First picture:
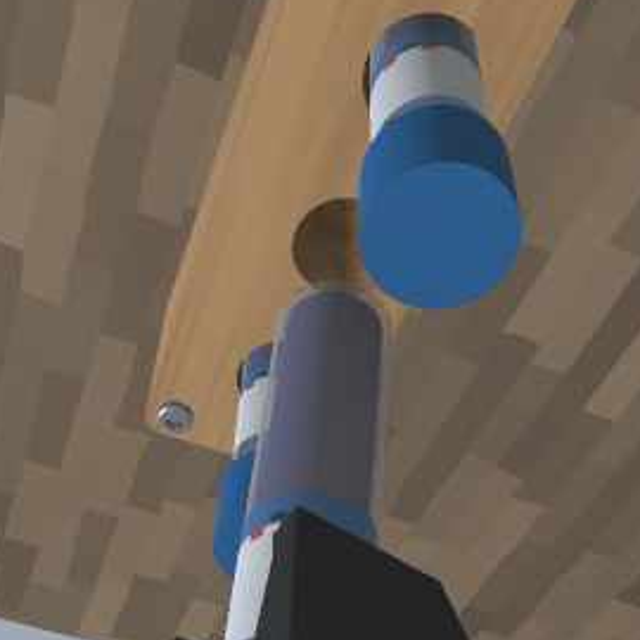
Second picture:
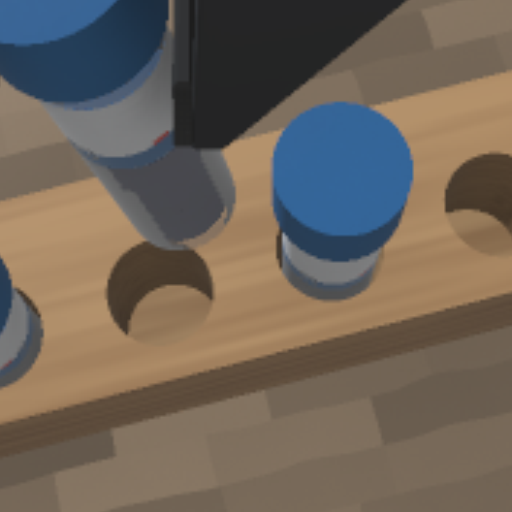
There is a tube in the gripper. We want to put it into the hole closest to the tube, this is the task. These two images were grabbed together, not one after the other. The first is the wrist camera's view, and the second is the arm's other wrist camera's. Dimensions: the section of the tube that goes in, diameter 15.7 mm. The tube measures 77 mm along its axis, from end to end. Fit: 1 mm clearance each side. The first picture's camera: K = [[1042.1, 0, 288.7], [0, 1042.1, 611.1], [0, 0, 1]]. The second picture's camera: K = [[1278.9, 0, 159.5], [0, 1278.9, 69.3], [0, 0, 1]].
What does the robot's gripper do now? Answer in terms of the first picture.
Tilt the tube's back end 3.5° right and 4.4° to the near side, pivoting on its tip. Move the tube 1.5 mm right and 8.3 mm to the far side. Then push it straight in.
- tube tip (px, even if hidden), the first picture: (334,323)
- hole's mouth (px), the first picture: (346,249)
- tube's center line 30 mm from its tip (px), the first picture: (316,485)
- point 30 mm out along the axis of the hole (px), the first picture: (344,361)
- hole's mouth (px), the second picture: (160,291)
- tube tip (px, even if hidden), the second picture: (182,198)
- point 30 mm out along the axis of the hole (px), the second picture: (142,245)
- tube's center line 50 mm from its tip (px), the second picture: (104,64)
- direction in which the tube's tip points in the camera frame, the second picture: [0.18, 0.38, 0.91]
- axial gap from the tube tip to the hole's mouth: 32.8 mm
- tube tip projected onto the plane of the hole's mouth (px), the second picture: (195,254)
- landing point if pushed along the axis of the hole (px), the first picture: (337,201)
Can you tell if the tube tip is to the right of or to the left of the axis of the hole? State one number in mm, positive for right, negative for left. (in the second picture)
5.9
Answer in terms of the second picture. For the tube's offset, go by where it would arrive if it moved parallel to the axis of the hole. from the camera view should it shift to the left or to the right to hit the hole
to the left
